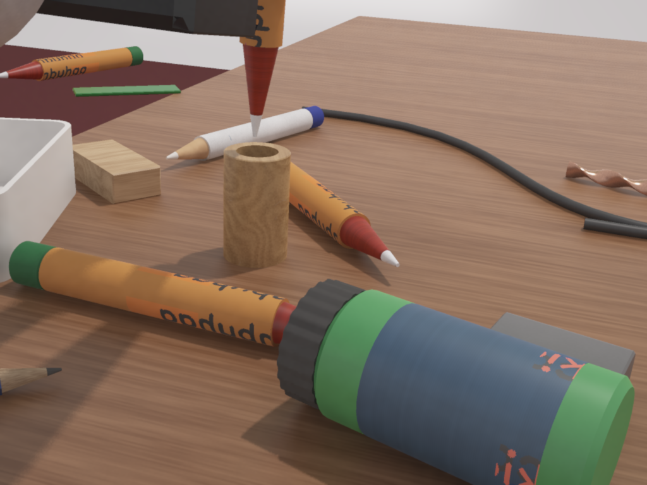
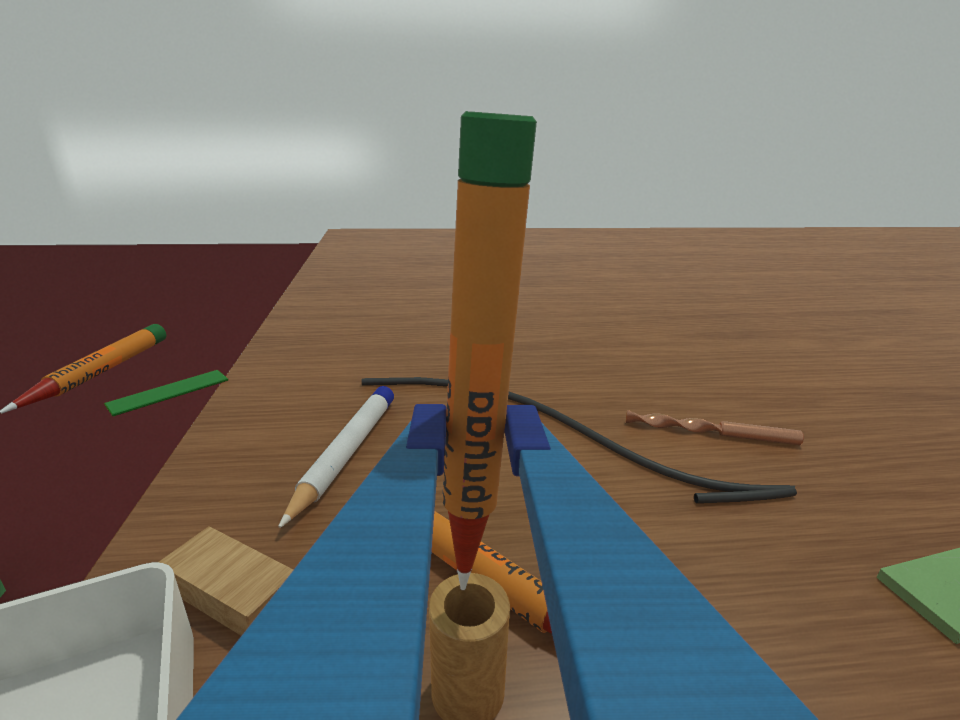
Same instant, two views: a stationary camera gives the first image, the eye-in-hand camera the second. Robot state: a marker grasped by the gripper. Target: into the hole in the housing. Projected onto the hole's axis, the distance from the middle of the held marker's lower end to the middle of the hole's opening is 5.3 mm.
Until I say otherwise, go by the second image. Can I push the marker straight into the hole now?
Not yet. Swing the marker's tail end 3° to the left, pivoting on its lower end. Move the marker 2 mm to the right and 2 mm toward the viewer. Then push it straight in.
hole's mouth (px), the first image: (257, 151)
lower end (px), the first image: (254, 136)
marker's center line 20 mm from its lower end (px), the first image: (258, 87)
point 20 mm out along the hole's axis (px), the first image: (258, 102)
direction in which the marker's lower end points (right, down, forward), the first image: [-0.10, 0.91, 0.41]
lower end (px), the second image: (462, 587)
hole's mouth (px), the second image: (469, 604)
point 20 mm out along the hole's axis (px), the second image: (470, 559)
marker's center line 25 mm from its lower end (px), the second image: (467, 530)
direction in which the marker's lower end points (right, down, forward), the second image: [-0.07, 0.90, 0.43]
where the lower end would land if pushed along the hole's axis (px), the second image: (462, 599)
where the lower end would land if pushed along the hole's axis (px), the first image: (254, 149)
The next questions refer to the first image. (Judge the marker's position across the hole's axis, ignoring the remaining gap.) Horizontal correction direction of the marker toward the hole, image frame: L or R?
R
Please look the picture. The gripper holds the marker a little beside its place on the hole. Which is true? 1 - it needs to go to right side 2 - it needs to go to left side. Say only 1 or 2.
1
